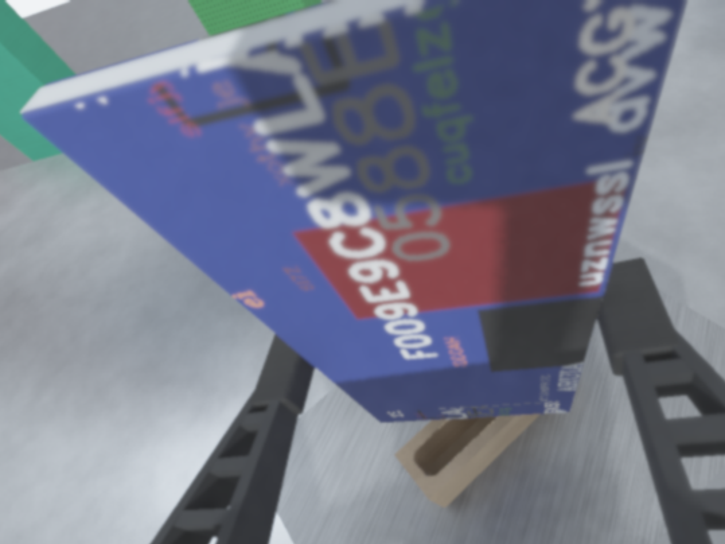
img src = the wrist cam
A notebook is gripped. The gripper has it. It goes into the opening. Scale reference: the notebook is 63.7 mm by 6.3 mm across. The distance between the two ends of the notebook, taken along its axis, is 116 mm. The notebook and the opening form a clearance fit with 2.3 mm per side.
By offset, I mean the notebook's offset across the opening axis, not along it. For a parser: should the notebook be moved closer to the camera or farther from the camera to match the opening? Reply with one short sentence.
It should be moved farther from the camera.
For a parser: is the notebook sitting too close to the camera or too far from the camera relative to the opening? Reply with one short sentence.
It is too close to the camera.
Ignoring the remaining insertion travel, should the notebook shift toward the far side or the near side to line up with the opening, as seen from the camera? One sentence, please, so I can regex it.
It should shift toward the far side.
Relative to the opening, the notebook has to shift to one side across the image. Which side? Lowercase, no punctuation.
right
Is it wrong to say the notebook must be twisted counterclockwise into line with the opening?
No
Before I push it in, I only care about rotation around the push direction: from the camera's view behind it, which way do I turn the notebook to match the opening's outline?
Counterclockwise
